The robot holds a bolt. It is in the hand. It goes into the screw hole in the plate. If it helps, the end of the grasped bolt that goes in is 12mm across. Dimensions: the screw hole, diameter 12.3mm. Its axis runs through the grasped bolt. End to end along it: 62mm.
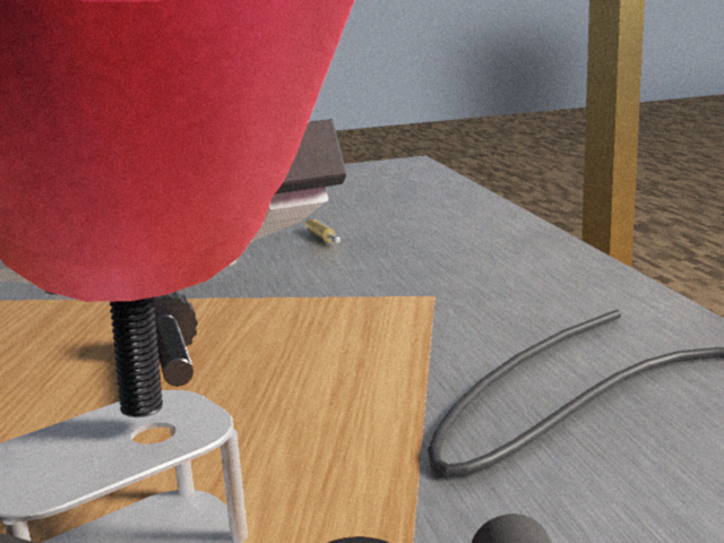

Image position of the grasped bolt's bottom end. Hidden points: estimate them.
(141, 408)
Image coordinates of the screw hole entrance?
(153, 433)
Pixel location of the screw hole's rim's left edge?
(131, 437)
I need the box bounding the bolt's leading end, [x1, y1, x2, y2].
[120, 399, 162, 418]
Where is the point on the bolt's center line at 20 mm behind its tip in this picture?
(135, 341)
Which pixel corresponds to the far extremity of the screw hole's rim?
(152, 423)
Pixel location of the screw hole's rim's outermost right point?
(176, 428)
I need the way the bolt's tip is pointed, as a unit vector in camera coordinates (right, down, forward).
[0.01, 0.95, 0.30]
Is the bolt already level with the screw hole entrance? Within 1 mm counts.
No
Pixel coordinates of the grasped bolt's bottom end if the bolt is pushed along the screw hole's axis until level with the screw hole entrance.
(144, 429)
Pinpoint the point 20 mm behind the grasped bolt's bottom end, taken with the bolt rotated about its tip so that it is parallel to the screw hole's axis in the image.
(132, 342)
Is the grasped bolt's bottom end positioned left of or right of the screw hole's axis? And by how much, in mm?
2 mm left
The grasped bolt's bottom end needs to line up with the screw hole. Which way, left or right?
Right
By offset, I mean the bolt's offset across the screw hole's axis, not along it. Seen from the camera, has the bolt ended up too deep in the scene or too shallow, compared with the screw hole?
Too deep
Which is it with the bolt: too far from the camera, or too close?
Too far from the camera, 3 mm.
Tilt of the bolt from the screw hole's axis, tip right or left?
Left
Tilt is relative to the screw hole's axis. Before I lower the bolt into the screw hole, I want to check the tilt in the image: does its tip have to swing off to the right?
Yes
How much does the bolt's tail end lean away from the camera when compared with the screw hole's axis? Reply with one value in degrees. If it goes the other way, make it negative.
0
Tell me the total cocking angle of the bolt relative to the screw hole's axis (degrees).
3
